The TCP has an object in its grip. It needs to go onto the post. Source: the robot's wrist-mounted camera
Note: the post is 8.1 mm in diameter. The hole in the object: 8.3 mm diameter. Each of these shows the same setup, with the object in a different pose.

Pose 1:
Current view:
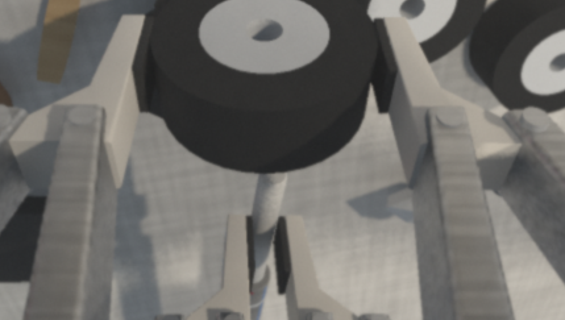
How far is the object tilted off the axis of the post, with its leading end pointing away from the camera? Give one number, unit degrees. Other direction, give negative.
+1
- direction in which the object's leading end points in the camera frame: [-0.01, 0.78, 0.63]

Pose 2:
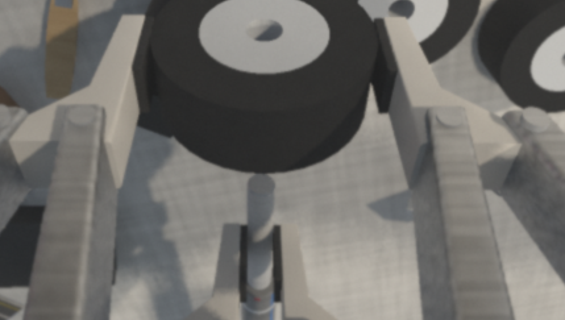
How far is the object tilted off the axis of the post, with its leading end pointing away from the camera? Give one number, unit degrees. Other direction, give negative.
0
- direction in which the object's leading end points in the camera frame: [-0.01, 0.78, 0.63]

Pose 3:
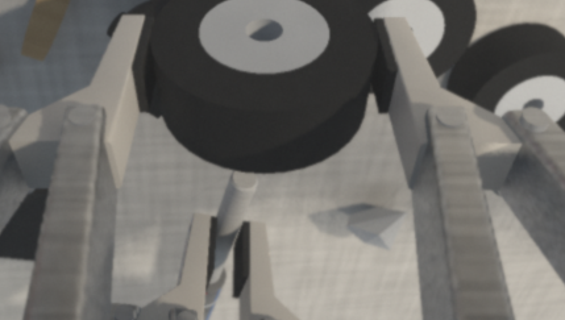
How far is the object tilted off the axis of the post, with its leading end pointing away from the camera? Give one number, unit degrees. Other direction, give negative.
+4
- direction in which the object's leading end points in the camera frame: [-0.01, 0.78, 0.63]

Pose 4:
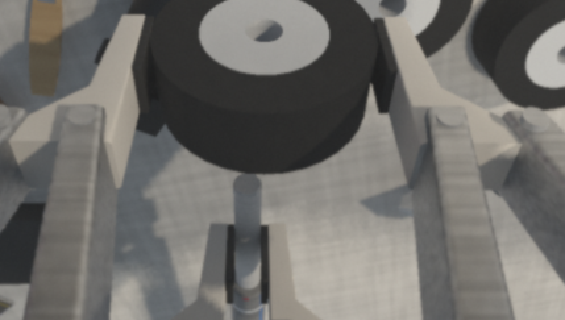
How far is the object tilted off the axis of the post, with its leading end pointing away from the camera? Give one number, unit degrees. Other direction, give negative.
0
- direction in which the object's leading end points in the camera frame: [-0.01, 0.77, 0.64]

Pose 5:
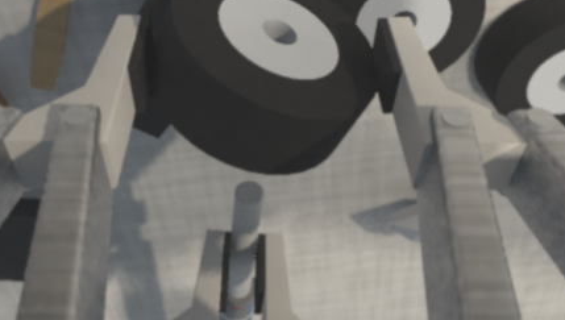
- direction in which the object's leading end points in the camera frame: [-0.37, 0.72, 0.59]

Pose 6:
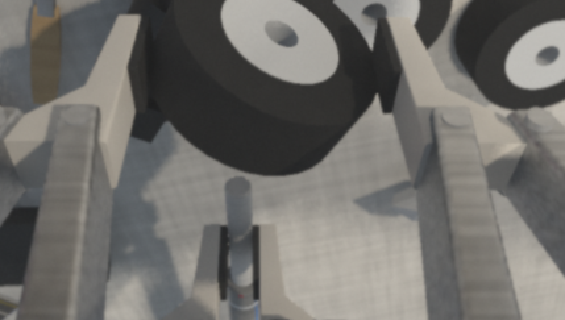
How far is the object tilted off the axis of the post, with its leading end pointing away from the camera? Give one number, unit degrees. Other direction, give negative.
+4
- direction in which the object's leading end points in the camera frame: [-0.41, 0.68, 0.61]

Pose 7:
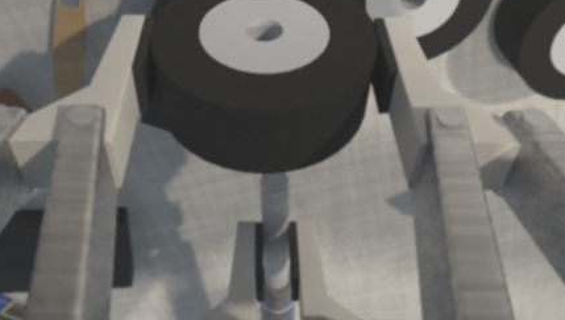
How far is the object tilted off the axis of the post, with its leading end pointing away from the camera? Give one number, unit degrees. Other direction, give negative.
0
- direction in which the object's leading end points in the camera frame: [-0.01, 0.78, 0.63]
